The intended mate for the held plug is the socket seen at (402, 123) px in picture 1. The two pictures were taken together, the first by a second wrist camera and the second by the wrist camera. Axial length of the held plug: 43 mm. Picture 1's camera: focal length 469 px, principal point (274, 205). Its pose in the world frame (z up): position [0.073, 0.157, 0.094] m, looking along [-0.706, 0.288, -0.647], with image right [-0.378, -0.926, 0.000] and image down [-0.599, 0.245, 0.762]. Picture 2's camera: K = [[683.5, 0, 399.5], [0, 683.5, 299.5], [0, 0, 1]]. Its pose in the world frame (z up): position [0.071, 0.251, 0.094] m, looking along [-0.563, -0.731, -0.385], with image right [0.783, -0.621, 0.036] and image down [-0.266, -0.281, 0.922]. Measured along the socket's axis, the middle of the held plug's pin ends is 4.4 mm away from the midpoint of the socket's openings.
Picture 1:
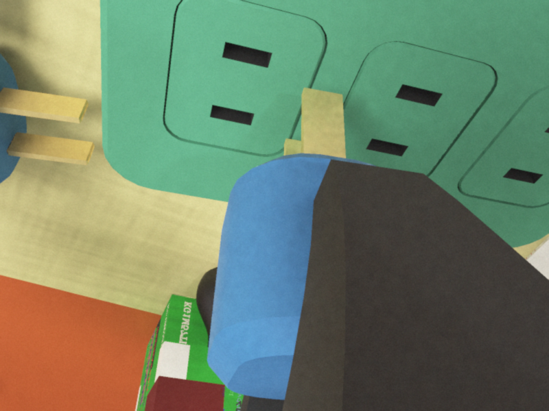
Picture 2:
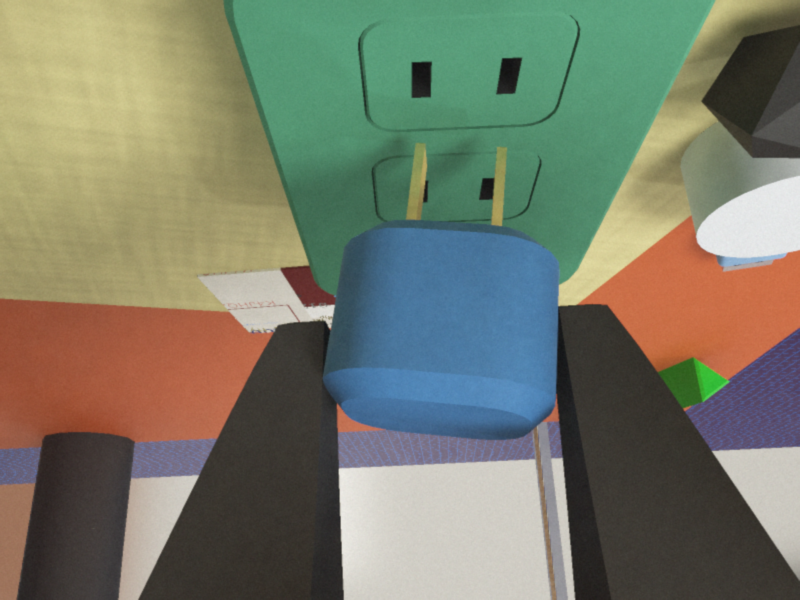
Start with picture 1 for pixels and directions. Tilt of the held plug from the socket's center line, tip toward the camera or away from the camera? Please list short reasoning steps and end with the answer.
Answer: Tip at (311, 119)
10 mm back along its center line: (311, 165)
If it were straight, that would be at (314, 159)
The difference has a component of 5.9 px away from the camera
At about 4.54 px/mm, that's 5.9 / 4.54 = 1.3 mm
Its back end leans asin(1.3 / 10) = 7° that way, so its tip points toward the camera
So: Toward
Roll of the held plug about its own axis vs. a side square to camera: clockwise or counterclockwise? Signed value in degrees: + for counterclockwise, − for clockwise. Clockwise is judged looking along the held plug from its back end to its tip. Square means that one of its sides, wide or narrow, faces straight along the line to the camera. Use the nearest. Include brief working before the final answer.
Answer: Across its tip, its midline runs from (293, 116) to (329, 122)
Square to the camera, that would run from (293, 119) to (329, 118)
So it's rolled about 16° clockwise
So: -16
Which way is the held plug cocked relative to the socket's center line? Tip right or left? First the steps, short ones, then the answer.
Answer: Tip at (311, 119)
10 mm back along its center line: (311, 165)
If it were straight, that would be at (314, 159)
The difference has a component of 4.8 px left
At about 6.3 px/mm, that's 4.8 / 6.3 = 0.8 mm
Its back end leans asin(0.8 / 10) = 5° that way, so its tip points right
So: Right
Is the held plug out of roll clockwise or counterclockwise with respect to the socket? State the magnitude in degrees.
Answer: Counterclockwise, 3 deg
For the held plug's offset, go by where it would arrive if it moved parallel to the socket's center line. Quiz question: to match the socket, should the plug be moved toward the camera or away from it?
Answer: Away from it
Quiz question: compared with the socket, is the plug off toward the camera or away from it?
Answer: Toward it
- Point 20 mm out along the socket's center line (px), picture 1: (424, 205)
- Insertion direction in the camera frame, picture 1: [0.00, -0.76, 0.65]
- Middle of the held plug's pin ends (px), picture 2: (461, 155)
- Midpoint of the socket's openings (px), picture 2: (454, 190)
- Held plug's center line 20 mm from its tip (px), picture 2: (450, 267)
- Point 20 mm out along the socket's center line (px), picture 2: (461, 288)
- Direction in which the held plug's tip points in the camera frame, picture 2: [0.11, -0.92, 0.38]
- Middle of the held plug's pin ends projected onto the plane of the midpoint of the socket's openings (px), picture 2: (459, 132)
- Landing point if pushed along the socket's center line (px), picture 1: (310, 103)
